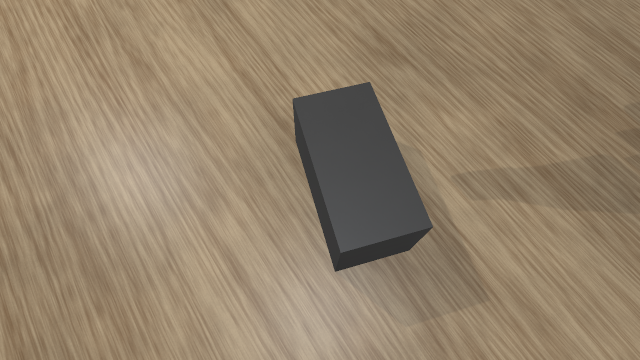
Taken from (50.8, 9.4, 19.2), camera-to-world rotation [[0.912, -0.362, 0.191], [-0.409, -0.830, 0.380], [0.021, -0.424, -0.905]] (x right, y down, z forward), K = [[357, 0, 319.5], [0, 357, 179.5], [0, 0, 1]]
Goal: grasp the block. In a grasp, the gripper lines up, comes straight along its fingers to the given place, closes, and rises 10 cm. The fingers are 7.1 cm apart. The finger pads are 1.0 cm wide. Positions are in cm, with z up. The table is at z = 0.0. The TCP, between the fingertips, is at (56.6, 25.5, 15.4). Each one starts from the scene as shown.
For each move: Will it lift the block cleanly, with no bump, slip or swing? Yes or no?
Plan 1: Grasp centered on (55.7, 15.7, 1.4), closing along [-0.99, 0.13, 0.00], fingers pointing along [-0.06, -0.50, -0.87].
Yes
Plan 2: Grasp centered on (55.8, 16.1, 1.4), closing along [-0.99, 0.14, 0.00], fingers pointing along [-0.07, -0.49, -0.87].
Yes
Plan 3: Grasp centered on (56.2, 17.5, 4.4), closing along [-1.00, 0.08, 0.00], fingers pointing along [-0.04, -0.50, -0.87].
No
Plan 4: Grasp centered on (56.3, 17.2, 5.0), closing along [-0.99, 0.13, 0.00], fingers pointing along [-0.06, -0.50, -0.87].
No
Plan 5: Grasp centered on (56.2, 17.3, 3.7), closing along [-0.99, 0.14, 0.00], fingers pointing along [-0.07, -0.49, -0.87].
Yes
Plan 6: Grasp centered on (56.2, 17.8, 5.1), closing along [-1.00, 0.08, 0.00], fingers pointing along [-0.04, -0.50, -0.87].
No
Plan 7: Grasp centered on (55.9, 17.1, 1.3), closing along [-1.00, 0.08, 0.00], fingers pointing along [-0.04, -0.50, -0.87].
Yes
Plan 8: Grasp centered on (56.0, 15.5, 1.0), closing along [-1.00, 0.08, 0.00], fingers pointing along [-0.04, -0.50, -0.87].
Yes
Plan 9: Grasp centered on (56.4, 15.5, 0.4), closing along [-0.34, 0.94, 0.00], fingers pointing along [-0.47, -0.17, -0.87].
No
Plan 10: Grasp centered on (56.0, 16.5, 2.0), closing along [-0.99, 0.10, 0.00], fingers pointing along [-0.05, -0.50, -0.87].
Yes
